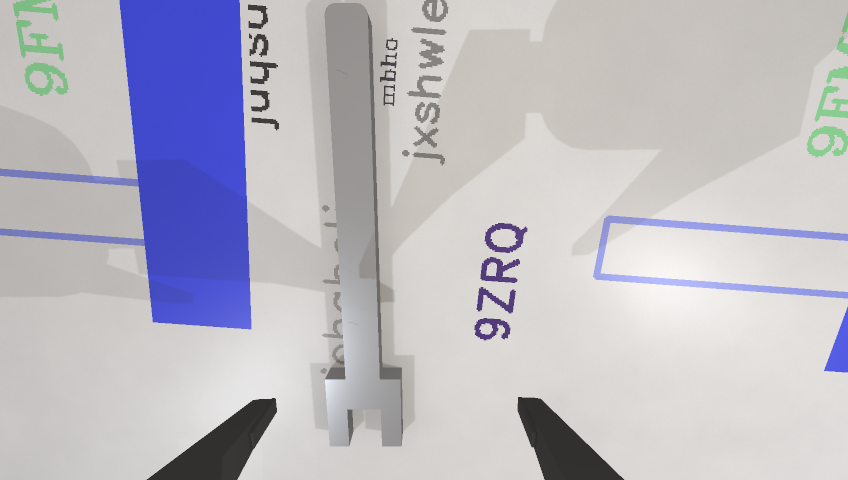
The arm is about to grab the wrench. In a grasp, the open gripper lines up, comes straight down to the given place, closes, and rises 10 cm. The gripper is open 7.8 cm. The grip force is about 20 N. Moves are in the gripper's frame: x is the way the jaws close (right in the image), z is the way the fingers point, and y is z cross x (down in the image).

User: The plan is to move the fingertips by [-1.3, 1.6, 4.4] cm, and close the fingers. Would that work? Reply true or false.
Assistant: true

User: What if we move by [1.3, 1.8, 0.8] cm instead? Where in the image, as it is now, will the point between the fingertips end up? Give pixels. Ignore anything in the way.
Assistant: [435, 430]

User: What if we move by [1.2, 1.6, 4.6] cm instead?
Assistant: [431, 364]

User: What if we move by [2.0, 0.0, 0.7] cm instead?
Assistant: [457, 388]

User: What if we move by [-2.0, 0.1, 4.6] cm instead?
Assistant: [362, 337]
